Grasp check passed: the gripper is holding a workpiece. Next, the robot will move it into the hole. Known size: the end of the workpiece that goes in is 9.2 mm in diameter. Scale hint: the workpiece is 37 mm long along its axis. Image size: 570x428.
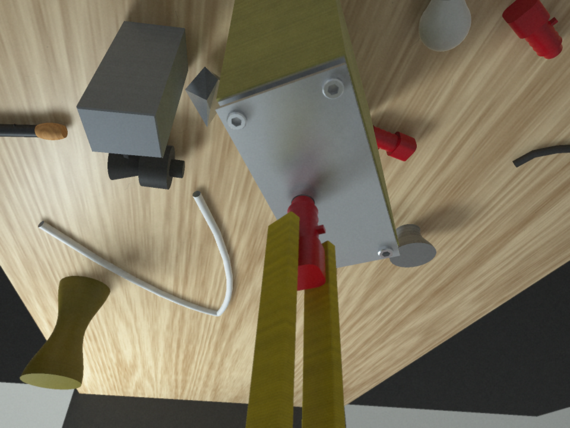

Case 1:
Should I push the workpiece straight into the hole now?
Yes. It's lined up and straight, so push it straight in.
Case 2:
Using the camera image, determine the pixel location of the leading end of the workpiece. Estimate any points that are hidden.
[302, 203]
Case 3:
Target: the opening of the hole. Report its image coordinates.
[303, 203]
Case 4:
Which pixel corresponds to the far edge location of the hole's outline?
[302, 211]
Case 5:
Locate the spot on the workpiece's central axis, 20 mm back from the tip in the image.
[302, 240]
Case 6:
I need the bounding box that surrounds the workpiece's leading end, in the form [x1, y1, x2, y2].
[292, 195, 313, 211]
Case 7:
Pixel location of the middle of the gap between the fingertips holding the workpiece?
[302, 235]
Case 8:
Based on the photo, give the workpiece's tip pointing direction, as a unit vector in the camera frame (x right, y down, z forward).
[0.05, -0.70, 0.72]
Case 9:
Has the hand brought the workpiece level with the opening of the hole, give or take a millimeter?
yes
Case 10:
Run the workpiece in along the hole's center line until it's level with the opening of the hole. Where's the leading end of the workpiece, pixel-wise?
[302, 203]
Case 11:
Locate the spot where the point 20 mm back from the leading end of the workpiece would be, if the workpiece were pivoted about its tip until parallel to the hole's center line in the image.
[302, 240]
